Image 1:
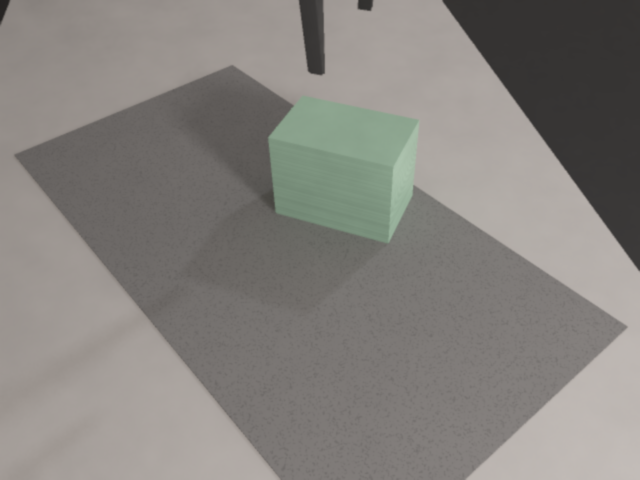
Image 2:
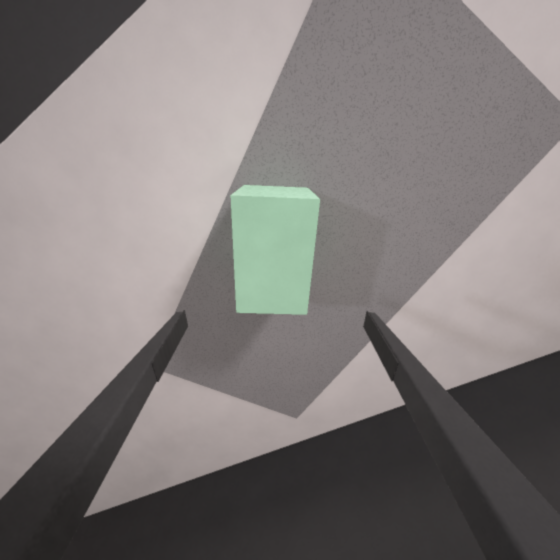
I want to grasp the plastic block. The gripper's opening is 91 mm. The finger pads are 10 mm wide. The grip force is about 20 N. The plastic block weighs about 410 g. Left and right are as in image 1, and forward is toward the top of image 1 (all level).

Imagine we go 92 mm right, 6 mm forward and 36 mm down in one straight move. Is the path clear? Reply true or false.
true
